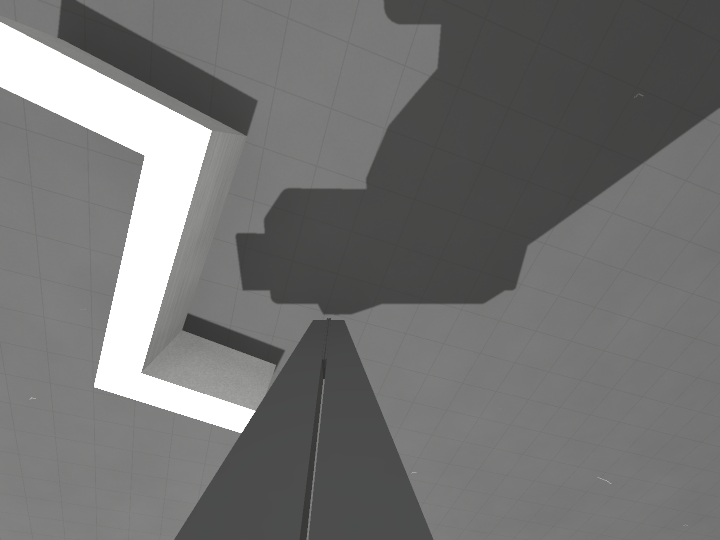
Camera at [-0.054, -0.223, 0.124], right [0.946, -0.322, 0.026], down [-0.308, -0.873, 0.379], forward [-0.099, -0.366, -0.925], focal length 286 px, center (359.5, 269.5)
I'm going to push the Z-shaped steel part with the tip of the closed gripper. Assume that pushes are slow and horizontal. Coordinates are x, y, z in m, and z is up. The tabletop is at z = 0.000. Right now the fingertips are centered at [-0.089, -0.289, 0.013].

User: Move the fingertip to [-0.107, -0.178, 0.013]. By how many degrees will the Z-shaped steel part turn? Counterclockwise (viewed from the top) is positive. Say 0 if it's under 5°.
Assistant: 22

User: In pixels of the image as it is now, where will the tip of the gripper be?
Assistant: [149, 64]

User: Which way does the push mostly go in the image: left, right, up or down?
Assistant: up

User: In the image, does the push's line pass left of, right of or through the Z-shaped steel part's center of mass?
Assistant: Right of it
